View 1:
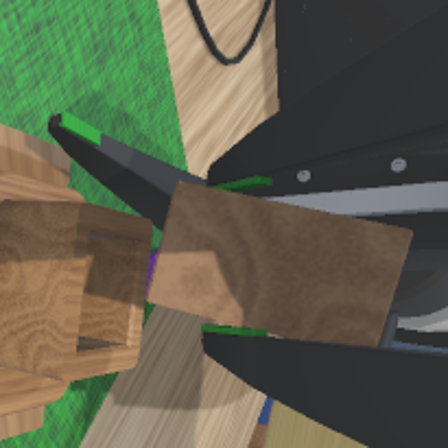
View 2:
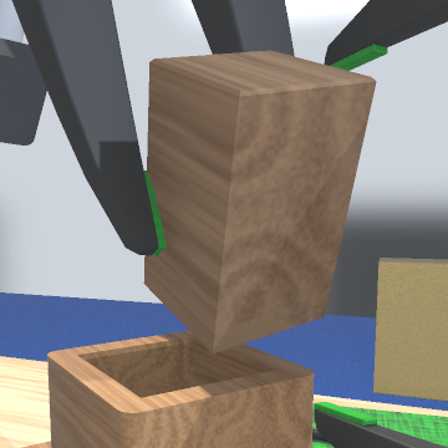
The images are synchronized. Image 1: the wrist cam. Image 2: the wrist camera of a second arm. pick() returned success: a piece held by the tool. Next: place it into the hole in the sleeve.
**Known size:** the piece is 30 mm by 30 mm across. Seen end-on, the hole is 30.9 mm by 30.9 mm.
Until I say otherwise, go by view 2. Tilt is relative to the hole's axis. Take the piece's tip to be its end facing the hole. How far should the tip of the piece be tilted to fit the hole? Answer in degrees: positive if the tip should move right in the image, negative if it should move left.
+4°
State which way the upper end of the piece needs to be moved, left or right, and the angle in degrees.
Left, 4 degrees
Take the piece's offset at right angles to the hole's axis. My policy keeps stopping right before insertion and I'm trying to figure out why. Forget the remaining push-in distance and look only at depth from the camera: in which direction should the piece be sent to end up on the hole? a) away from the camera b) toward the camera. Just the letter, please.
b
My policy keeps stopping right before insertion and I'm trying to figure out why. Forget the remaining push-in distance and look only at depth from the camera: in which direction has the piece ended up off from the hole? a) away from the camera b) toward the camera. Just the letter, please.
a
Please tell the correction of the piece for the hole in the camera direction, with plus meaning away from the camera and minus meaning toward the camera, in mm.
-7.3 mm
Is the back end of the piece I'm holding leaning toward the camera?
Yes.
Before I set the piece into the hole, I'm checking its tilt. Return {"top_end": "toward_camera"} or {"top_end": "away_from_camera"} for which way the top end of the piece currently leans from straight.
{"top_end": "toward_camera"}
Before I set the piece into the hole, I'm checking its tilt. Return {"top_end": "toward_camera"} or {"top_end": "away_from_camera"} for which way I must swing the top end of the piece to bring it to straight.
{"top_end": "away_from_camera"}
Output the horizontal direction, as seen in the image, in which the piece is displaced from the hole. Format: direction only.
right
